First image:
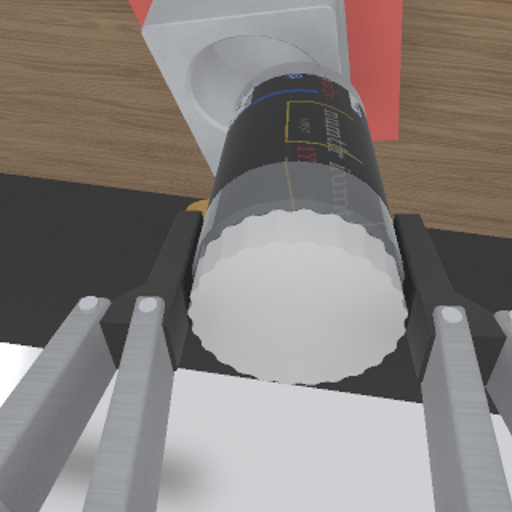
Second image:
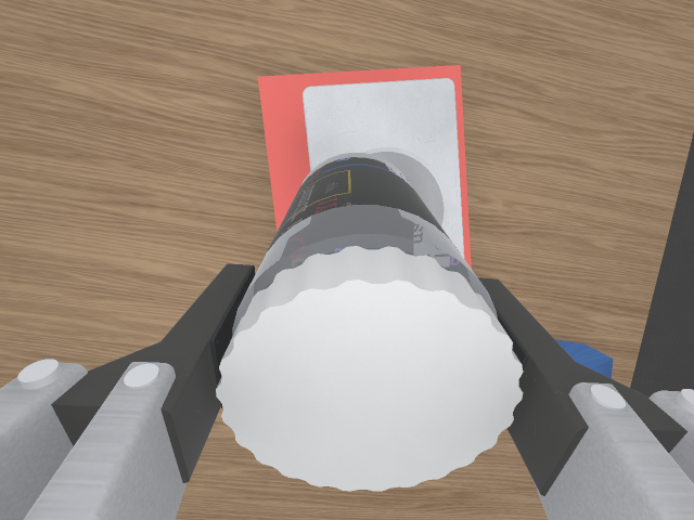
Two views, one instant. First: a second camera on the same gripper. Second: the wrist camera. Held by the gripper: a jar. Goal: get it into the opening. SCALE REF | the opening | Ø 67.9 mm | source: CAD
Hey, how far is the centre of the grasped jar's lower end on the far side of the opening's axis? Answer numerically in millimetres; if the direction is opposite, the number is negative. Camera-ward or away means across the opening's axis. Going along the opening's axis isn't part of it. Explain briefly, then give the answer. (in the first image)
The first image: leading end at [297, 124], opening at [257, 95]
The second image: leading end at [355, 213], opening at [388, 211]
Let g be the gap along the axis, d the offset away from the first image's camera, and s the offset to the right in the first image
s ≈ 20.7 mm
In the first image it looks 9.5 mm out along the axis: 0.72 g + 0.69 d - 0.04 s = 9.5
In the second image it looks -2.1 mm across the axis (down is positive): -0.93 d - 0.37 s = -2.1
Solving: g = 20.1 mm, d = -6.0 mm
=> -6.0
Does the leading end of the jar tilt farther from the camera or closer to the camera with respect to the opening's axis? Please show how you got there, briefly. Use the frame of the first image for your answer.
If it were straight, the jar would be seen about 49° from end-on
It's seen about 27° from end-on
Its rear end leans 49 - 27 = 22° closer to the camera, so its leading end points farther from the camera
=> farther
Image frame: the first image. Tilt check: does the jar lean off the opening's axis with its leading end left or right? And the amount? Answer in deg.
left, 1°
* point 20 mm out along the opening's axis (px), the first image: [252, 126]
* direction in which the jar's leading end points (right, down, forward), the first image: [0.08, -0.58, 0.81]
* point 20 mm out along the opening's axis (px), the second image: [396, 210]
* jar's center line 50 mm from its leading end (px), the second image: [358, 259]
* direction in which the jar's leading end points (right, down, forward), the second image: [0.00, -0.46, 0.89]
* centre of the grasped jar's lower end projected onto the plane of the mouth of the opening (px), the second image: [350, 215]
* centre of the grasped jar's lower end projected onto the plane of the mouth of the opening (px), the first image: [301, 92]
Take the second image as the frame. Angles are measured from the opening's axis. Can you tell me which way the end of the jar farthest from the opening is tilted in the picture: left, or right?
Left
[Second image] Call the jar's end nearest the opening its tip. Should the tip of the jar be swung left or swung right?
It should be swung left.
